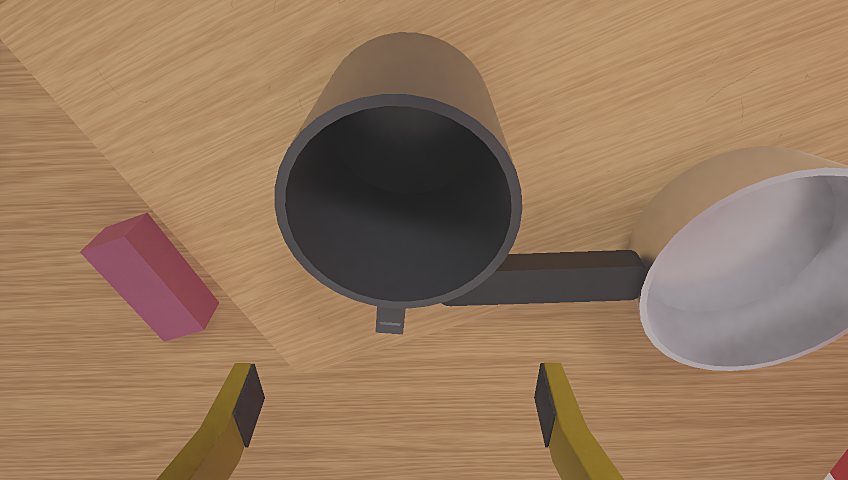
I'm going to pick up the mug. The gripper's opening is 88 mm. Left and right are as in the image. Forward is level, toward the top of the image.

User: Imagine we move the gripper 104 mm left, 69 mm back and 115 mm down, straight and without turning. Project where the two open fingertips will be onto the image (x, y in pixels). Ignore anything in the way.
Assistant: (164, 303) and (311, 302)

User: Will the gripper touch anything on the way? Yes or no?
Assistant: Yes
